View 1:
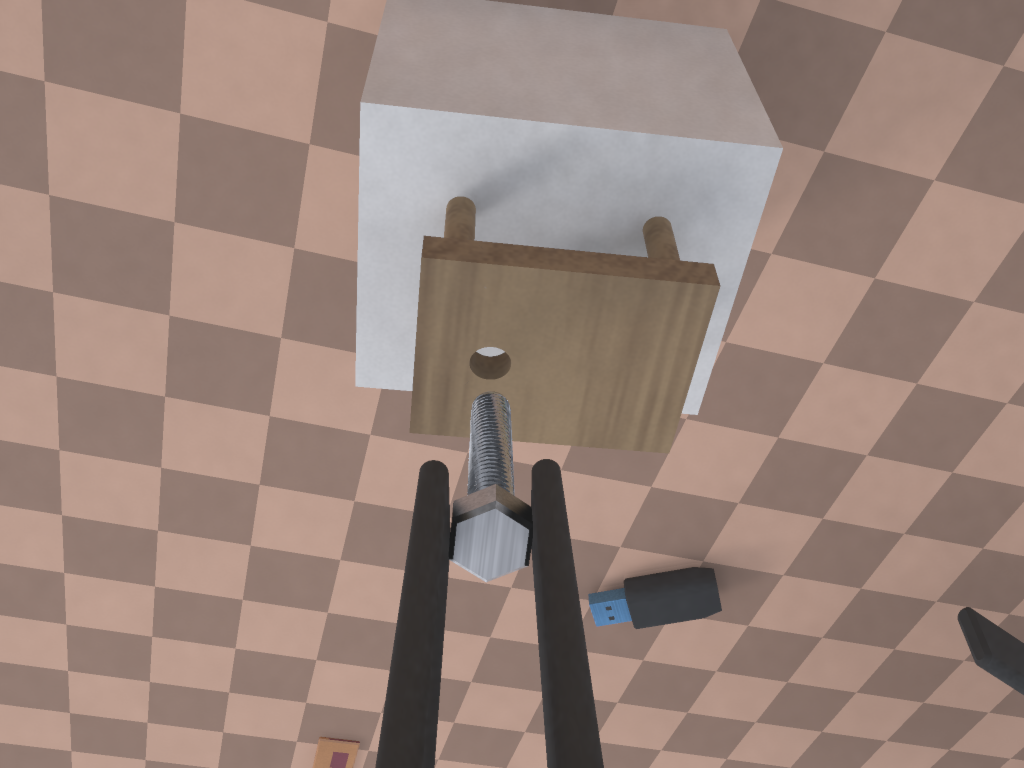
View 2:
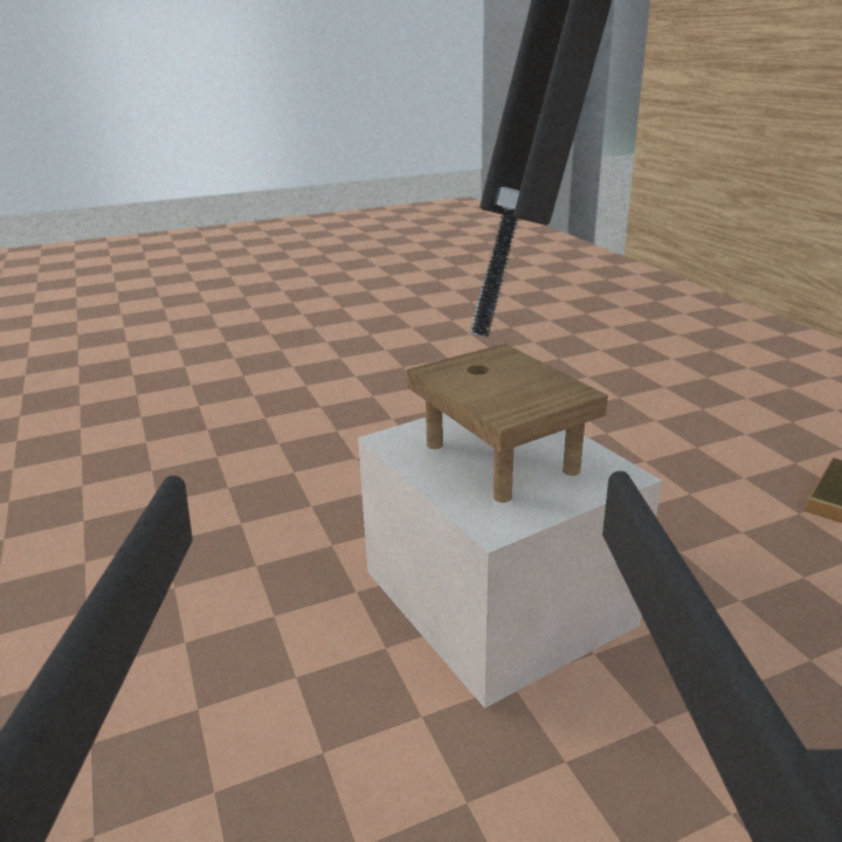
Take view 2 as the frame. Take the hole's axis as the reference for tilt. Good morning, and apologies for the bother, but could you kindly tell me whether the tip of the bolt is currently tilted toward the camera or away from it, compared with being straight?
Toward

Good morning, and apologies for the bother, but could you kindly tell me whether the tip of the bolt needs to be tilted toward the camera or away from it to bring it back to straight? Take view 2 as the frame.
Away

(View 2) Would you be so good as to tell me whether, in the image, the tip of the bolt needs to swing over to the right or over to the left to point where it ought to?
It needs to swing 14° over to the right.

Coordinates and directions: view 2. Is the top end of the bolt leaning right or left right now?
Right

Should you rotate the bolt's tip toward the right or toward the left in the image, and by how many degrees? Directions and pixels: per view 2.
Toward the right, 14°
